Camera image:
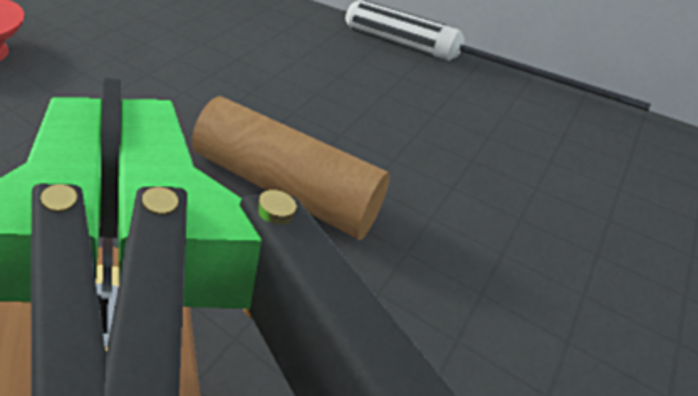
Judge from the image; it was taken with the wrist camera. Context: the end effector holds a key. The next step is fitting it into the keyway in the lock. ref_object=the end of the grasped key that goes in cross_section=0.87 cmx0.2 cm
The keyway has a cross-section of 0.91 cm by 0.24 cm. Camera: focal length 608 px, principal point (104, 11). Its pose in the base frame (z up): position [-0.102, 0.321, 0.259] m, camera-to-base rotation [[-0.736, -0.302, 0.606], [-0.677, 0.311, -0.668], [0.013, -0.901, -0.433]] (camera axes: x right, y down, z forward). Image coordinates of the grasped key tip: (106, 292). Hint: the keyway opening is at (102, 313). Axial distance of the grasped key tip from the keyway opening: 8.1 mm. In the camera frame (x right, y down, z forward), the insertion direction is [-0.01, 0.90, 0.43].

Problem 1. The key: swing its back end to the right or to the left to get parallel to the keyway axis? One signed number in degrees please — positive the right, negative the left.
0
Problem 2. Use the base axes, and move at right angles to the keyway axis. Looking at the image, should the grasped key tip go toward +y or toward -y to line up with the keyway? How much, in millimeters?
0.6 mm -y
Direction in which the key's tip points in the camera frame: [-0.02, 0.90, 0.43]
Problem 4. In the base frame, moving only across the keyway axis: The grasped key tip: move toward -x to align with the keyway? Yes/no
No
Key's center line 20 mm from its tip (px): (108, 214)
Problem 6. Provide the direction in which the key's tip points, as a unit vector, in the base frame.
[0.00, 0.01, -1.00]
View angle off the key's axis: 40°
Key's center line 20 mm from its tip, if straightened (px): (108, 215)
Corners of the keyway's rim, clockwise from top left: (97, 294), (108, 294), (108, 334), (96, 333)
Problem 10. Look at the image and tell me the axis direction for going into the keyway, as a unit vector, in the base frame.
[0.00, 0.00, -1.00]
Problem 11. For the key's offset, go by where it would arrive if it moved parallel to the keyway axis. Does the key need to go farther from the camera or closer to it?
Farther from the camera, by 1.5 mm.
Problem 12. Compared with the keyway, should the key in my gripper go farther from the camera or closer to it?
It should go farther from the camera.
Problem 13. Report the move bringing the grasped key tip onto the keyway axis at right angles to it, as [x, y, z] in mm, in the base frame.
[1.5, -0.6, 0.0]
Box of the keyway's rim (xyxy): [96, 294, 108, 334]
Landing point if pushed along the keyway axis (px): (106, 320)
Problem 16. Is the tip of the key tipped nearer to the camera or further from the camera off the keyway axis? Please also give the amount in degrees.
0°
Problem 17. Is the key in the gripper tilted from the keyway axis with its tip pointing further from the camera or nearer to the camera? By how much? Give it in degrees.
0°
